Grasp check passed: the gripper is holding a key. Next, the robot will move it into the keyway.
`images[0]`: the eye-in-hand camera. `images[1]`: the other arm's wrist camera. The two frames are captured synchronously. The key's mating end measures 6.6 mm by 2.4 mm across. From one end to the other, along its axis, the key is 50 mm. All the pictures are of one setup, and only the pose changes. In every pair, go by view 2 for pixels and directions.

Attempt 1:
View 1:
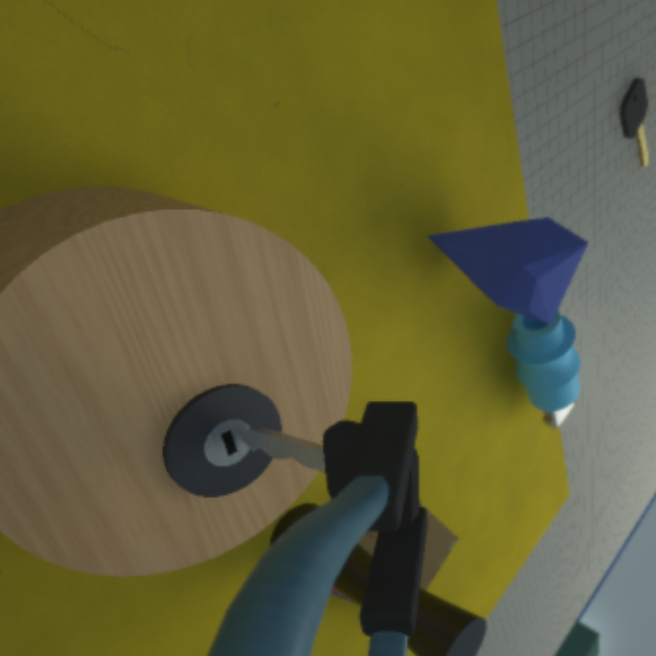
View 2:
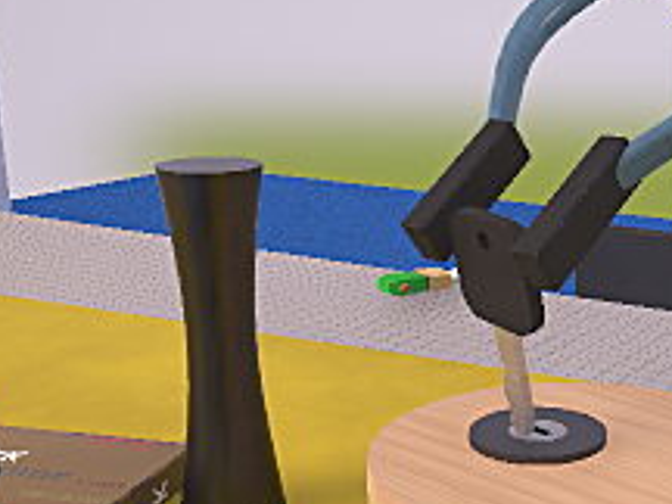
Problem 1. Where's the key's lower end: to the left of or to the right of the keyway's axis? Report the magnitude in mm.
left, 2.9 mm
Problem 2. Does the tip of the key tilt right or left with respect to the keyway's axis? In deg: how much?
right, 9°
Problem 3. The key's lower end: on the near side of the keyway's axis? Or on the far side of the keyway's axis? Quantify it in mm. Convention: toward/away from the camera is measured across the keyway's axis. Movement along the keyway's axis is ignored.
near side, 3.0 mm
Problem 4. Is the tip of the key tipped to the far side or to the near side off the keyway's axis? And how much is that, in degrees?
far side, 10°
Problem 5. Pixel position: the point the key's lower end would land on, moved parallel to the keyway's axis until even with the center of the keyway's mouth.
(524, 435)
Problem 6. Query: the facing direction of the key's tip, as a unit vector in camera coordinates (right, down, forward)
[0.13, 0.88, 0.46]

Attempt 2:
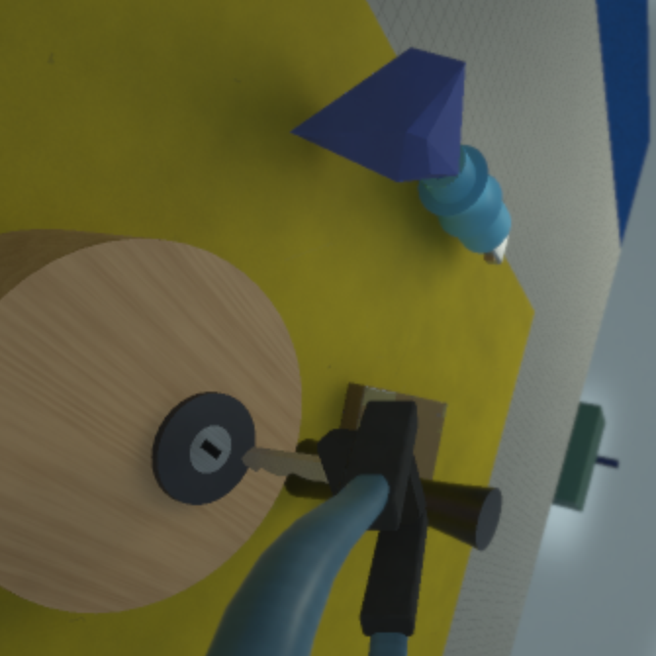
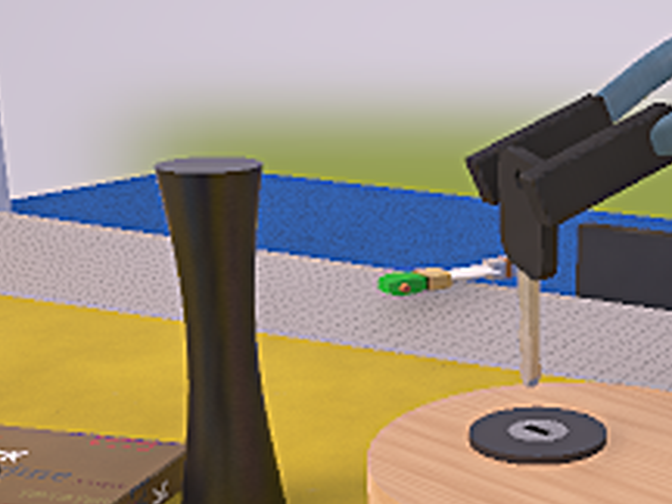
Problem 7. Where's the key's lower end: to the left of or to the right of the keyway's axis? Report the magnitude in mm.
left, 1.8 mm
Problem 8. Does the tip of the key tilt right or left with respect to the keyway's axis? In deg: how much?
right, 1°
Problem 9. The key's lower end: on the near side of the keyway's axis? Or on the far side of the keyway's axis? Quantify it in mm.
far side, 0.6 mm
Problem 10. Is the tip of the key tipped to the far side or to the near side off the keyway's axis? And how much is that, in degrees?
far side, 6°
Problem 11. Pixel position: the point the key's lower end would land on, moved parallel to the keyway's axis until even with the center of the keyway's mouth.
(529, 429)
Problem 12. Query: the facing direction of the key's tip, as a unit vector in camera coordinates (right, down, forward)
[0.00, 0.92, 0.39]

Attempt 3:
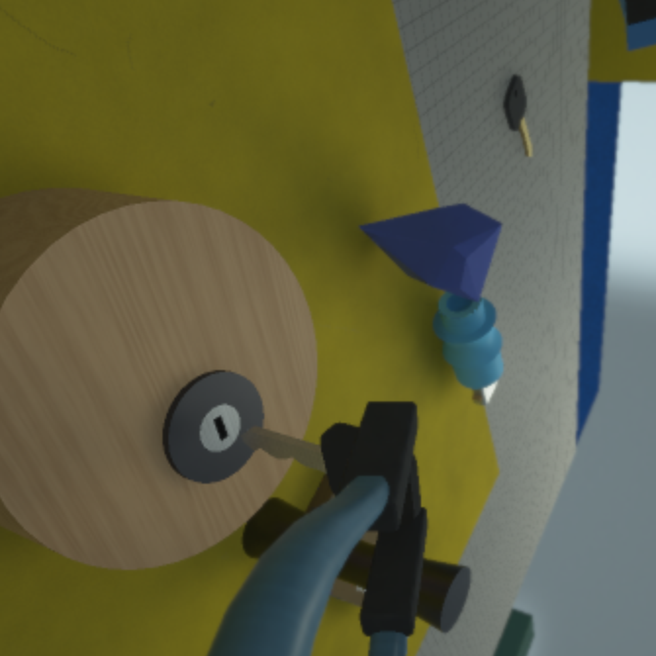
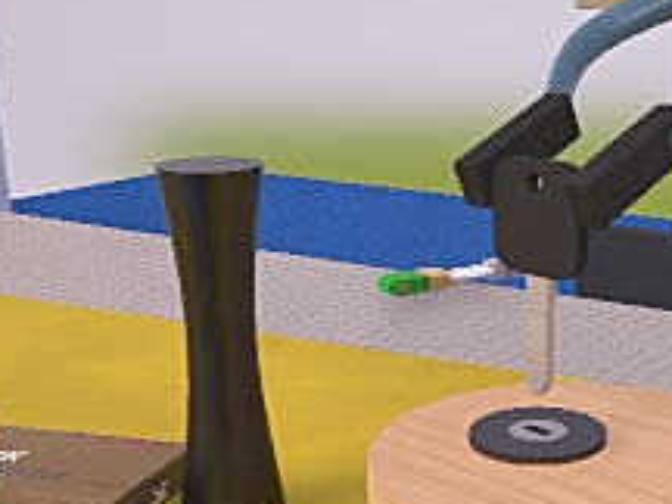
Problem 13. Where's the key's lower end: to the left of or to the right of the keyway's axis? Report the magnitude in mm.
0.0 mm
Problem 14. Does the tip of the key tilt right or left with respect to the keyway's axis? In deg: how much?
0°
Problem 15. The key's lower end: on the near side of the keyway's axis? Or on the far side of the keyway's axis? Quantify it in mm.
0.0 mm
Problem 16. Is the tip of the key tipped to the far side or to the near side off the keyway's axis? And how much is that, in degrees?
0°
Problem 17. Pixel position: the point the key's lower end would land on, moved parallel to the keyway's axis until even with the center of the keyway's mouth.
(538, 430)
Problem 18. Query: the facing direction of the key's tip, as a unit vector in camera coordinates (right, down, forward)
[-0.01, 0.95, 0.30]

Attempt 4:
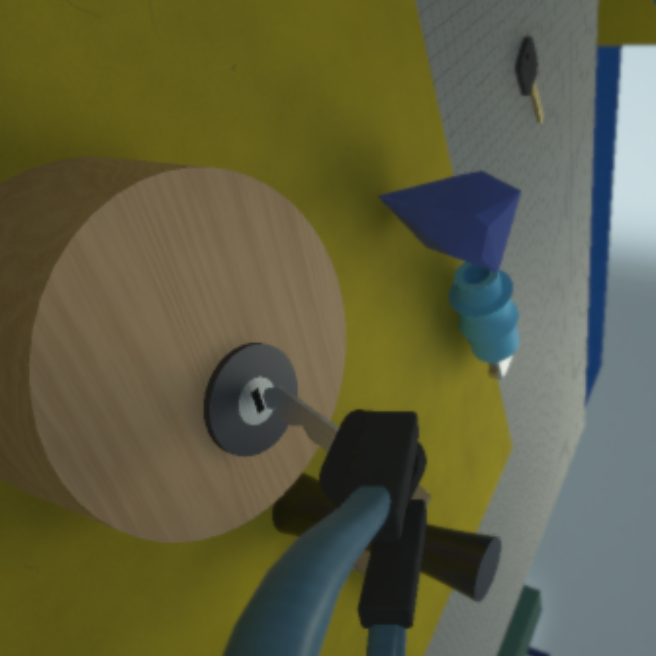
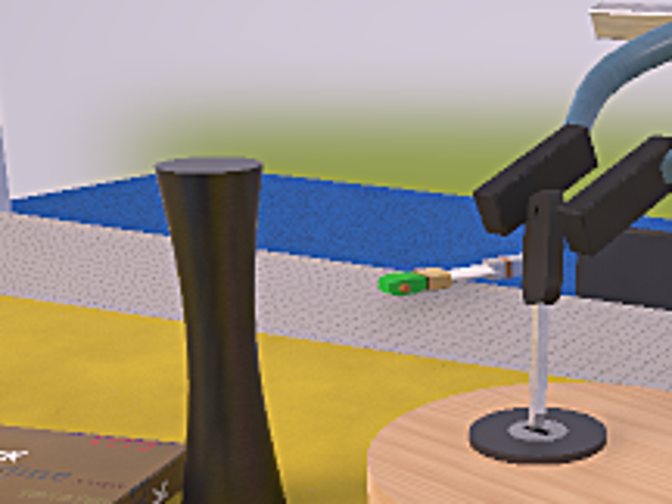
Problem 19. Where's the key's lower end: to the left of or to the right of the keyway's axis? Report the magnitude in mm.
left, 0.3 mm
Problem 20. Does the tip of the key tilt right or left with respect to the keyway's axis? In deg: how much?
left, 2°
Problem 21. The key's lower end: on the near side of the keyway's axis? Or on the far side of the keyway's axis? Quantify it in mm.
near side, 2.9 mm
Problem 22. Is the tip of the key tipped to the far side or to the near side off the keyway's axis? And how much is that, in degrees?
near side, 18°
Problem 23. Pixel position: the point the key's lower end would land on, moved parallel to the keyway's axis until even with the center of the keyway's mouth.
(536, 435)
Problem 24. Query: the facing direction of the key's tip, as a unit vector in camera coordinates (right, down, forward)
[-0.03, 1.00, 0.00]

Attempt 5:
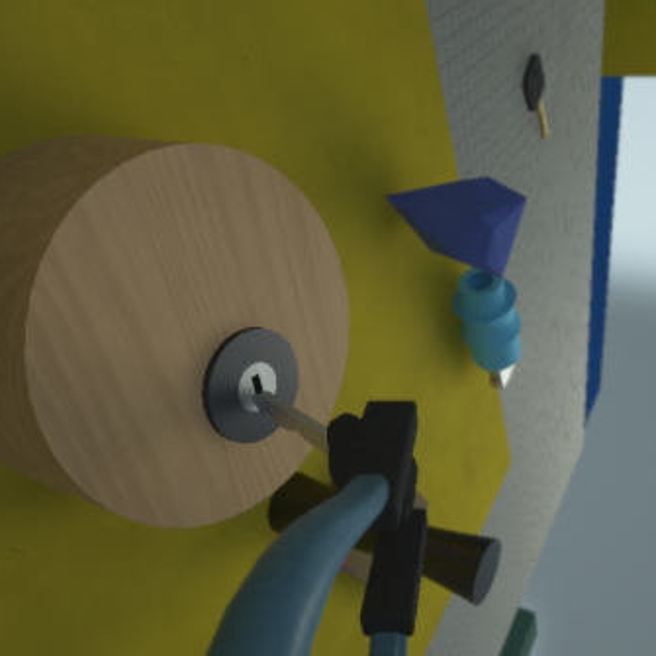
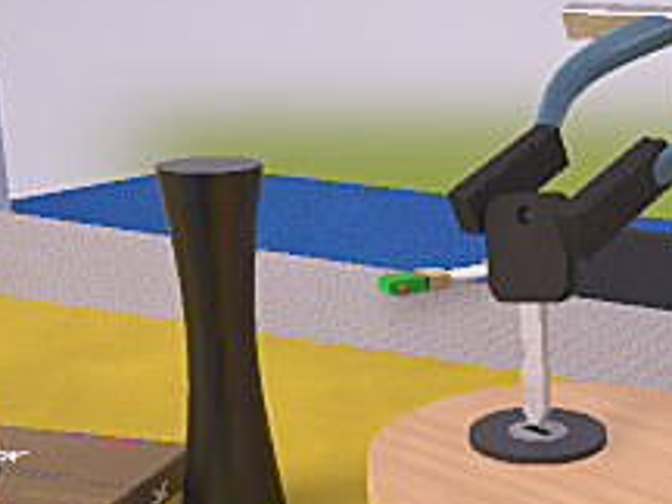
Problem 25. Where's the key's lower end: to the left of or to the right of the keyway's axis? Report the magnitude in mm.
left, 0.2 mm
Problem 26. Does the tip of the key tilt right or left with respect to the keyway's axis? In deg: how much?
right, 3°
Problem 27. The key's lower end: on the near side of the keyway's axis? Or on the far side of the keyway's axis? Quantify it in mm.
far side, 2.6 mm
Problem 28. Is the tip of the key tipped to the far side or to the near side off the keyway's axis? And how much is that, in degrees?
near side, 14°
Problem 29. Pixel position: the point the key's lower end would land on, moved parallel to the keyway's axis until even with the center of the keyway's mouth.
(537, 425)
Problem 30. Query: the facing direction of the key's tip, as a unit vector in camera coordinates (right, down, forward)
[0.04, 1.00, 0.07]
